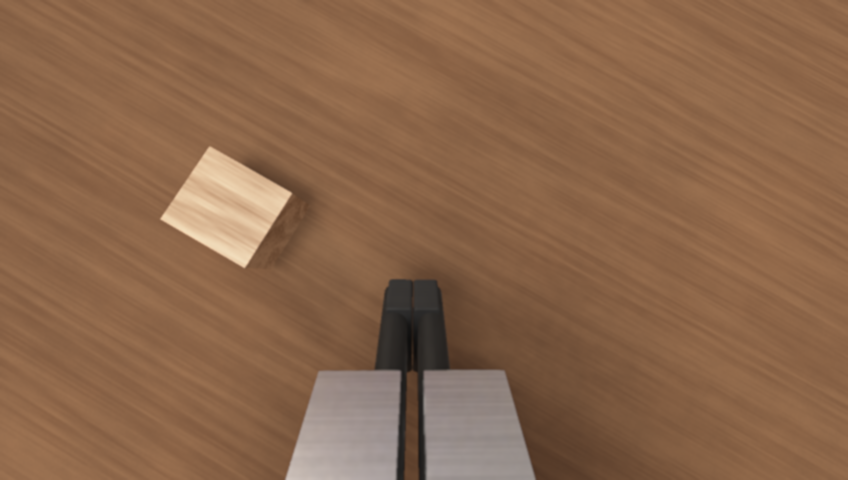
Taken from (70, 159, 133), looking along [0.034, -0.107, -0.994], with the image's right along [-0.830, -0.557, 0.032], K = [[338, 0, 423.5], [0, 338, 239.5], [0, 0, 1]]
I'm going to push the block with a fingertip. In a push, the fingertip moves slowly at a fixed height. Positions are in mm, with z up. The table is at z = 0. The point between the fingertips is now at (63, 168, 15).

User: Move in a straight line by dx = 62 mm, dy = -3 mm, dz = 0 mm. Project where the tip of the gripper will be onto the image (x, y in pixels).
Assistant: (272, 205)

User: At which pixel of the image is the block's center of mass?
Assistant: (242, 211)

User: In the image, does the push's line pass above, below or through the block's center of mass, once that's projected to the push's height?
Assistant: Above it

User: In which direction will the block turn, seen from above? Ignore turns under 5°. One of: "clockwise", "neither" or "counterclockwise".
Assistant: counterclockwise
